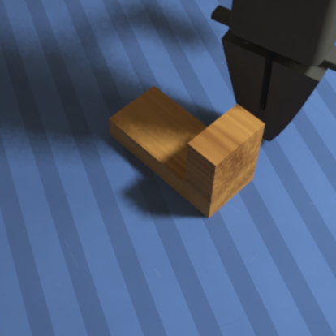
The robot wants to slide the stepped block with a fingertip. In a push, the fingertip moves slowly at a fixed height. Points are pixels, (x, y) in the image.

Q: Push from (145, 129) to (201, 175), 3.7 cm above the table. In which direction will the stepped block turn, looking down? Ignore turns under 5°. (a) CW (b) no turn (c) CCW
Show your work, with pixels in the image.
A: In the image, it goes mostly right.
The center of mass is at (194, 150). Projected to the push's height, it's at (196, 135).
The push's line passes below the center of mass.
Pushing right, below the center of mass, turns it counterclockwise.
Answer: c
